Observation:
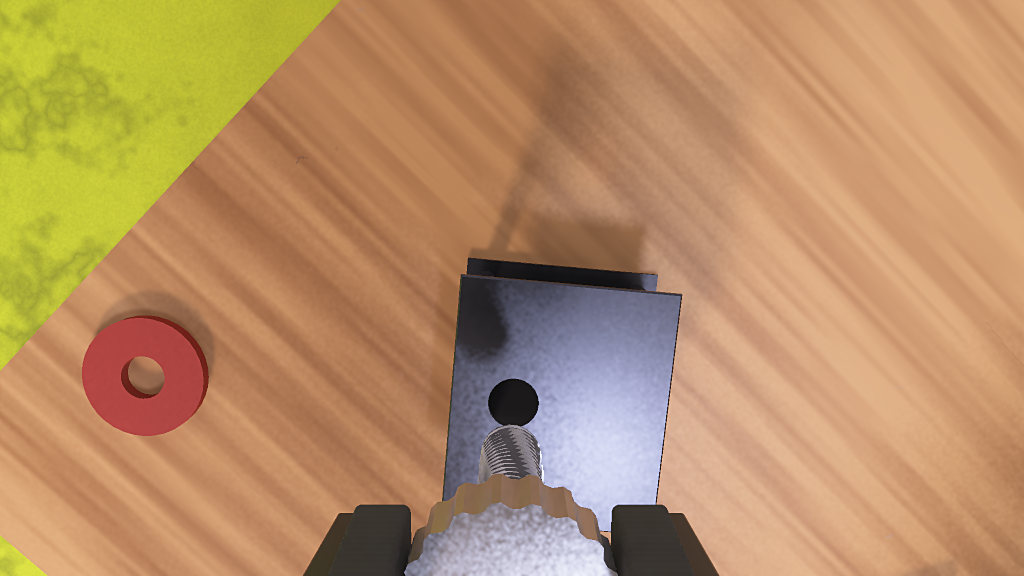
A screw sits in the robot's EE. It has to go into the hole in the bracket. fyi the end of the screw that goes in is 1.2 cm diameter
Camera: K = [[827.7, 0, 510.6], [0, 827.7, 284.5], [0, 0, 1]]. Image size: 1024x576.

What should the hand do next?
Shift the screw 0.6 mm right and 1.1 mm to the far side. Then push it straight in.
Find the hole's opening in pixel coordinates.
x=513, y=403
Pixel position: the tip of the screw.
x=510, y=452
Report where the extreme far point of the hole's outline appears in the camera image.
x=513, y=427
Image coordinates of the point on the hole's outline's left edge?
x=488, y=403
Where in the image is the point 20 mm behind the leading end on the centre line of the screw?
x=510, y=493
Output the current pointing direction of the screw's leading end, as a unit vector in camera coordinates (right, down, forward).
[0.00, -0.15, 0.99]
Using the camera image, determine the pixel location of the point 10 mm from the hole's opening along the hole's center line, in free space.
x=513, y=416
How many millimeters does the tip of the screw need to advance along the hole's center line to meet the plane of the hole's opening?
36.9 mm
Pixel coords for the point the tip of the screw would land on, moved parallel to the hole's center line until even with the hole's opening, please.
x=510, y=398
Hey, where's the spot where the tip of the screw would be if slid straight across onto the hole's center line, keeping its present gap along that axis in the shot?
x=513, y=457
